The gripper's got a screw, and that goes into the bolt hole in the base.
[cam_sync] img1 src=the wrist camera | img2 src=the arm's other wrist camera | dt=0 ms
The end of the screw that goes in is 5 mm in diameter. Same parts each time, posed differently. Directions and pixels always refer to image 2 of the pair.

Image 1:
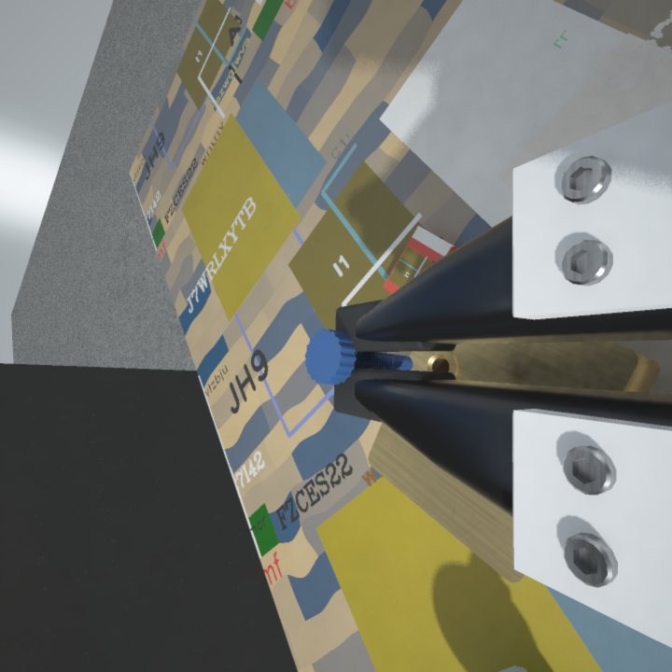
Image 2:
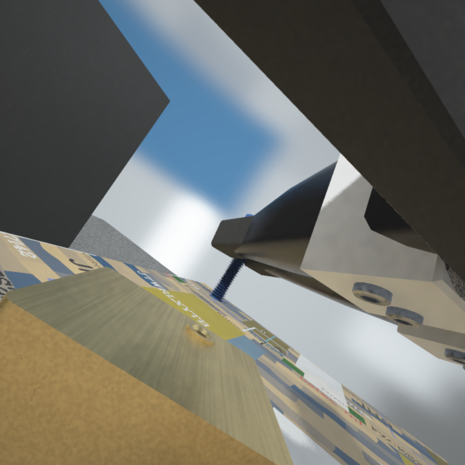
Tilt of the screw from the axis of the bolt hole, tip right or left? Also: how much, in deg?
1.3° right

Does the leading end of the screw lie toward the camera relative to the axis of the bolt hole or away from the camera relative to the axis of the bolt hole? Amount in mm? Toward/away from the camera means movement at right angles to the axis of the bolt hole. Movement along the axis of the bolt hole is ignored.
3.4 mm away

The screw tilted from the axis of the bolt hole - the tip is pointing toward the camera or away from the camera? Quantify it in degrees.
4.1° toward

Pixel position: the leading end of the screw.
[215, 298]

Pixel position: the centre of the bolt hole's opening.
[202, 331]

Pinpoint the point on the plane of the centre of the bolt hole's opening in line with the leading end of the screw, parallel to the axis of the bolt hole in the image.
[198, 325]

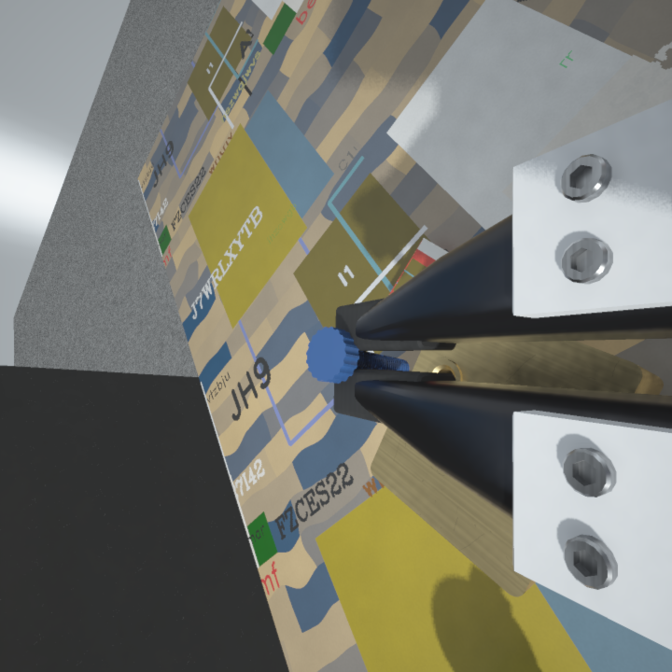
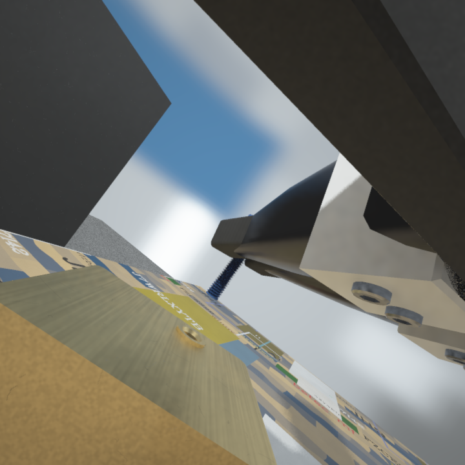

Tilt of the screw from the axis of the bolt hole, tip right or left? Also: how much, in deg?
1.7° left

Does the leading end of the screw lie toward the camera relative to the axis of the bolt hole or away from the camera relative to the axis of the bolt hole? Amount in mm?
5.8 mm away

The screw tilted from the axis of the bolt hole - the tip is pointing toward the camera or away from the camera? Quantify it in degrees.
1.2° toward

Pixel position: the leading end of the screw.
[211, 296]

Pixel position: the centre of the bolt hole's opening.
[192, 334]

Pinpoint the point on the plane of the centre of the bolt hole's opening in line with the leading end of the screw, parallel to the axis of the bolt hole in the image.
[190, 326]

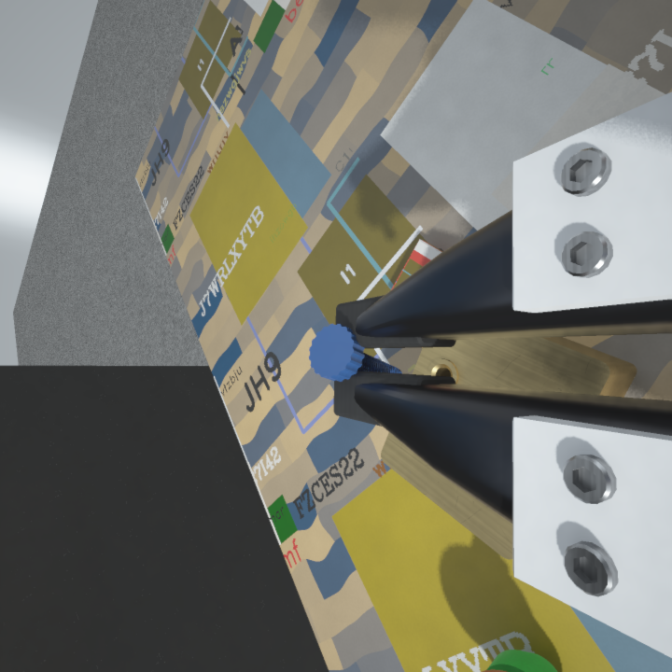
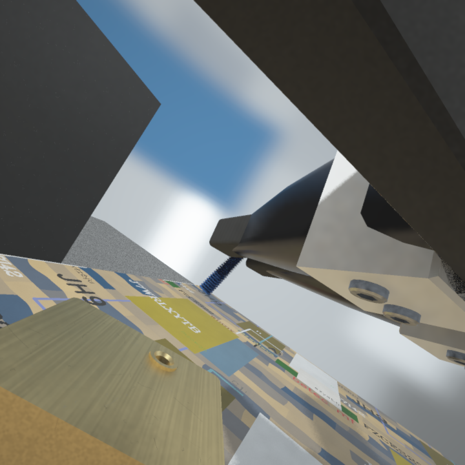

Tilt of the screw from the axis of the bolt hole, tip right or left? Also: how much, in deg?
13.7° left

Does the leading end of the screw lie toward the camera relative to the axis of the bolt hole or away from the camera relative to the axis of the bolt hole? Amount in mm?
0.1 mm away

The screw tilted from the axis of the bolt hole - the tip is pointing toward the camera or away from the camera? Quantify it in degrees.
0.1° toward

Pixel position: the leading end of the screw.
[204, 290]

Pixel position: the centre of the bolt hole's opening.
[164, 358]

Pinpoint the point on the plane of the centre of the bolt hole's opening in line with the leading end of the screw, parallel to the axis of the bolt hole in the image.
[164, 357]
